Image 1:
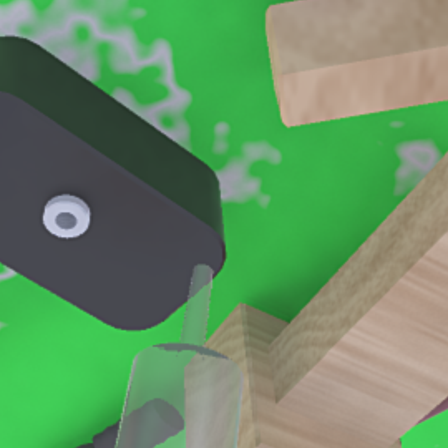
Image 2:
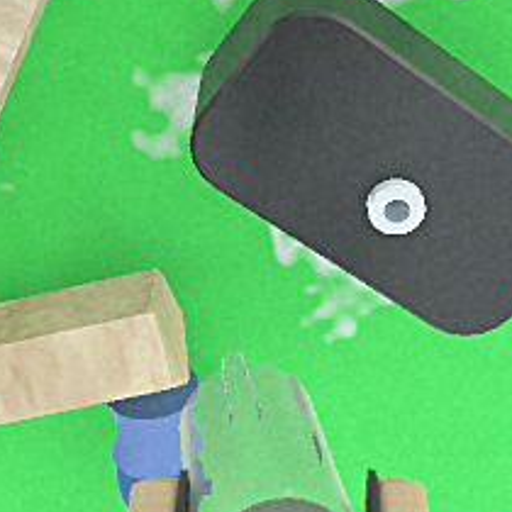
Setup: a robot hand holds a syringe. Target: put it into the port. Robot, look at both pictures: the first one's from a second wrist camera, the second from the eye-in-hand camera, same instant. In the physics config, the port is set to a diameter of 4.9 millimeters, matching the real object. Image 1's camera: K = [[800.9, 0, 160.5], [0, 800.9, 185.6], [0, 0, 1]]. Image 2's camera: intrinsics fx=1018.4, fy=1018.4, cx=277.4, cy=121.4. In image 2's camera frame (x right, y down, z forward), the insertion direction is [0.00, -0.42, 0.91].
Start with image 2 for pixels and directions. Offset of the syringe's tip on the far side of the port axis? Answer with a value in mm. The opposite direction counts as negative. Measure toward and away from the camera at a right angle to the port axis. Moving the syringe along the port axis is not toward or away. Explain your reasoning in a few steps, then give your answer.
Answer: Image 2: tip at [232, 361], port at [396, 211]
Image 1: tip at [203, 270], port at [66, 220]
Let g be the gap along the axis, d the offset away from image 2's camera, and s the offset to the right in image 2
s ≈ -29.1 mm
In image 2 it looks 18.0 mm out along the axis: 0.51 g + 0.85 d + 0.13 s = 18.0
In image 1 it looks 5.0 mm out along the axis: 0.61 g - 0.77 d + 0.17 s = 5.0
Solving: g = 27.7 mm, d = 9.0 mm
So: 9.0

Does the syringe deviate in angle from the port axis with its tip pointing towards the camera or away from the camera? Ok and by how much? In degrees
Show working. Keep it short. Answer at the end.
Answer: Tip at [232, 361]
30 mm back along its center line: [255, 459]
If it were straight, that would be at [223, 506]
The difference has a component of 39.3 px towards the camera
At about 5.83 px/mm, that's 39.3 / 5.83 = 6.7 mm
Its back end leans asin(6.7 / 30) = 13° that way, so its tip points away from the camera
So: away, 13°

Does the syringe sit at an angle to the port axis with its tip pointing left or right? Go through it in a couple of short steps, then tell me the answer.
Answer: Tip at [232, 361]
30 mm back along its center line: [255, 459]
If it were straight, that would be at [223, 506]
The difference has a component of 36.2 px right
At about 7.66 px/mm, that's 36.2 / 7.66 = 4.7 mm
Its back end leans asin(4.7 / 30) = 9° that way, so its tip points left
So: left
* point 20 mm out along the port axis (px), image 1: [55, 281]
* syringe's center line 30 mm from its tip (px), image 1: [180, 421]
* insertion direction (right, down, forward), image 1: [0.00, -0.57, 0.82]
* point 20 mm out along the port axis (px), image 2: [410, 274]
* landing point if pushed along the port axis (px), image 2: [238, 265]
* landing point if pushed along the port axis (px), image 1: [198, 184]
